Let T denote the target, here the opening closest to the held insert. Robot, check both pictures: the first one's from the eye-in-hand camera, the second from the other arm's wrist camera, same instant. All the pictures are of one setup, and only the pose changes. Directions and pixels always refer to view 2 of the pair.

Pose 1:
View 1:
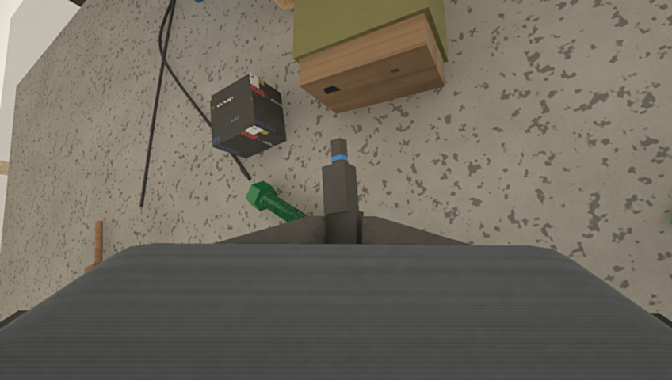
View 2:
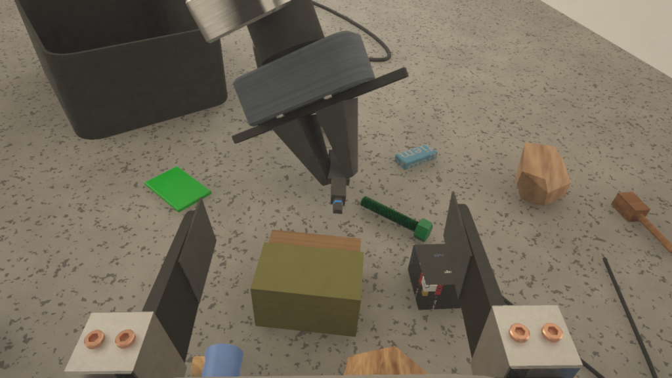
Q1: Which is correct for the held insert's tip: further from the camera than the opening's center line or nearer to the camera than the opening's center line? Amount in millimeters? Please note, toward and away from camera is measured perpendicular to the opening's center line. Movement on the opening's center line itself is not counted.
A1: Nearer, 4.5 mm
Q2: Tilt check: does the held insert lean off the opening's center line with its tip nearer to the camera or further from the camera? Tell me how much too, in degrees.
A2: Further, 2°
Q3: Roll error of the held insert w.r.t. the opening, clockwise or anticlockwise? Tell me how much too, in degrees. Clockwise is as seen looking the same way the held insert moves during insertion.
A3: Anticlockwise, 3°
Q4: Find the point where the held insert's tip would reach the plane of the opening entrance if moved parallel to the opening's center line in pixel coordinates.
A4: (334, 240)

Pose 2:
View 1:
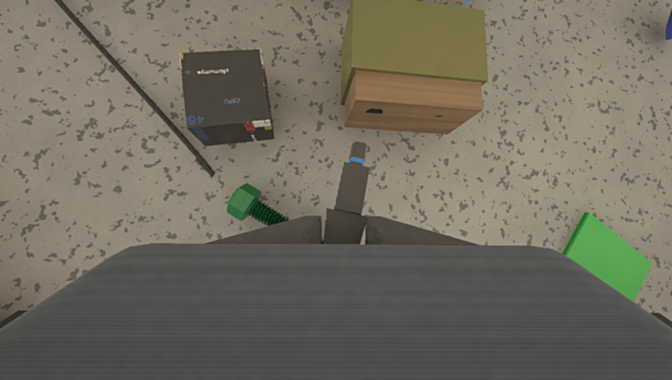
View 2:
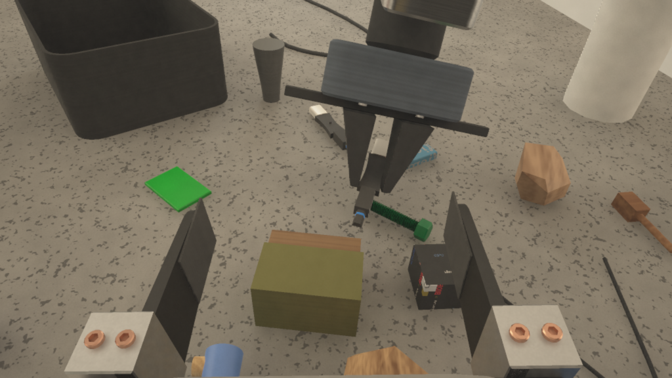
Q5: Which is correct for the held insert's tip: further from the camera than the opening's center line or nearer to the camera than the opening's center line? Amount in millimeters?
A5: Nearer, 4.0 mm
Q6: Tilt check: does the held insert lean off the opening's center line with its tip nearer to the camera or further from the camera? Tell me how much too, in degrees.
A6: Further, 9°
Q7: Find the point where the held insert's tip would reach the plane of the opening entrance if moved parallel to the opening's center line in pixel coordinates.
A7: (355, 243)

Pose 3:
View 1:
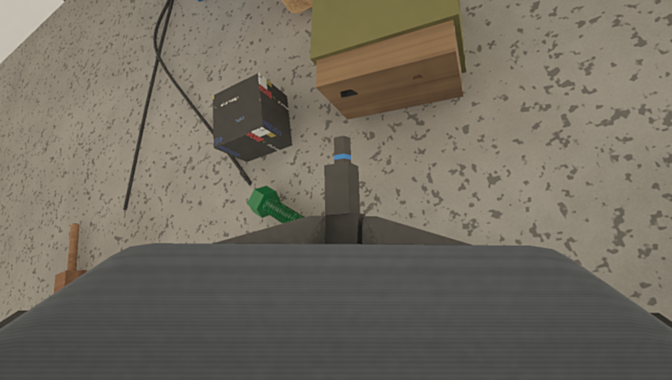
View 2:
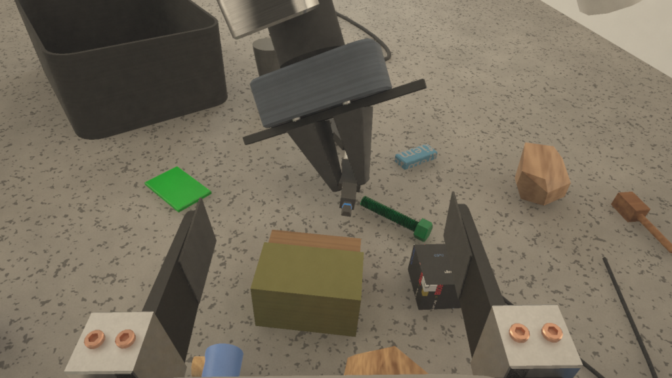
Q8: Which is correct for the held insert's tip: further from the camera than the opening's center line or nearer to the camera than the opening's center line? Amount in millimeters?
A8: Nearer, 6.3 mm
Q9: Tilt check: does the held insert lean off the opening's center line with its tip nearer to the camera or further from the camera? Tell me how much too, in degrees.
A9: Nearer, 5°
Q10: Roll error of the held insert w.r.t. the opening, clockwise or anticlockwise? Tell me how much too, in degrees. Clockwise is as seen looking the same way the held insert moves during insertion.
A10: Anticlockwise, 3°
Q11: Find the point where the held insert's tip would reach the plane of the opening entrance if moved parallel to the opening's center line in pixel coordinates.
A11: (343, 239)

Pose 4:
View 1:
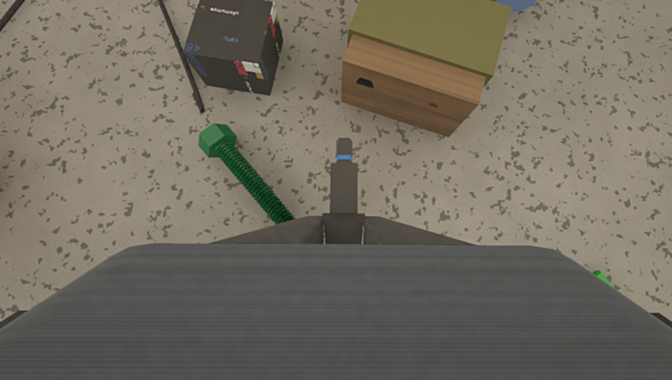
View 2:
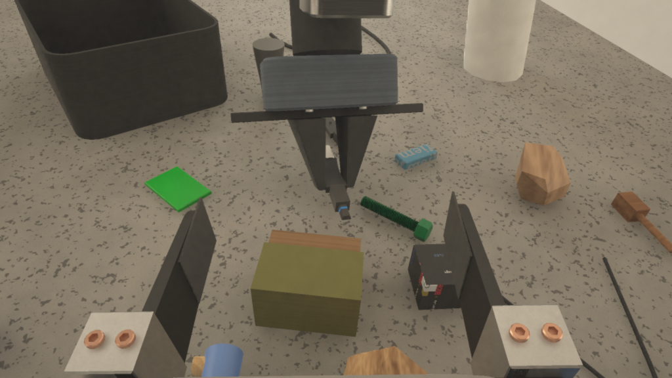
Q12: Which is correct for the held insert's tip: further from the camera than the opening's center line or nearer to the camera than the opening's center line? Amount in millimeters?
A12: 0.0 mm
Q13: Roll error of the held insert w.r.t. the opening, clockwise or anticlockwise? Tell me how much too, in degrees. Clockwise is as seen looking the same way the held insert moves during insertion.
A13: Anticlockwise, 1°
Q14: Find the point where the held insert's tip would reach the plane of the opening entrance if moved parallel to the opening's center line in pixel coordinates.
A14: (343, 247)
